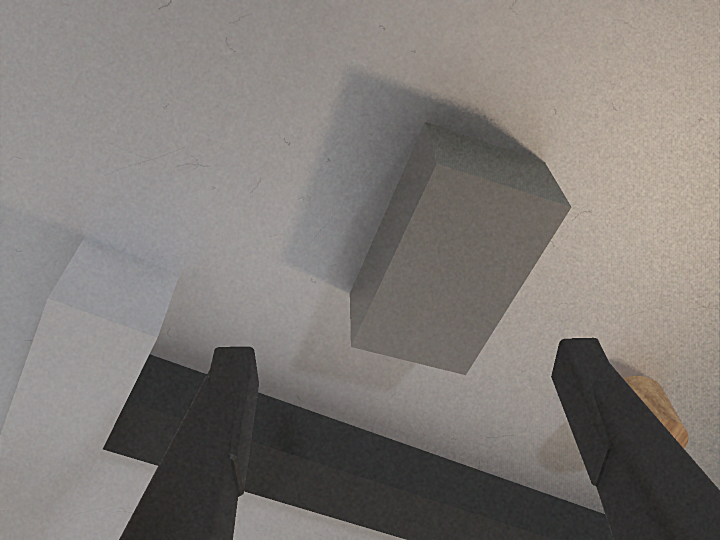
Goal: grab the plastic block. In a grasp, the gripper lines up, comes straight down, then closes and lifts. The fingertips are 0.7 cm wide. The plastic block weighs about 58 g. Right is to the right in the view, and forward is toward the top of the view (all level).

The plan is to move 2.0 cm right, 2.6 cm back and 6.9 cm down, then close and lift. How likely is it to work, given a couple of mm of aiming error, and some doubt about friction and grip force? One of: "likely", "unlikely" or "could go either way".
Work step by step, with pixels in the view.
Open fingertips: (360, 263) and (542, 259)
Their height above the table: 1.5 cm
Way in: clear.
The fingers overlap it by 1.1 cm from their tips.
Width at the pads: 4.3 cm
Once gripped, the pads press on it about 20° from head-on.
Weight: about 58 g
Center of mass: (446, 255), 0.1 cm horizontally from the middle of where it's gripped
The pads can hold that.
Answer: likely

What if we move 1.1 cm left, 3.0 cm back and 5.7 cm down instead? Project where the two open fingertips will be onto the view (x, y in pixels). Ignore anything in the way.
(250, 301) and (442, 297)

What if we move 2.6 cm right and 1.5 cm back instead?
(398, 417) and (672, 410)

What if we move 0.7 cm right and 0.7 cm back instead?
(298, 393) and (583, 386)

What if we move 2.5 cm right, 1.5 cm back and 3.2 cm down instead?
(385, 313) and (611, 307)

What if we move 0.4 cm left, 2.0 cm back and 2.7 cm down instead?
(262, 346) and (491, 341)

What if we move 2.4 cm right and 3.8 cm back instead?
(383, 489) and (631, 482)

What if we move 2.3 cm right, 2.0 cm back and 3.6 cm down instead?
(373, 320) and (590, 315)
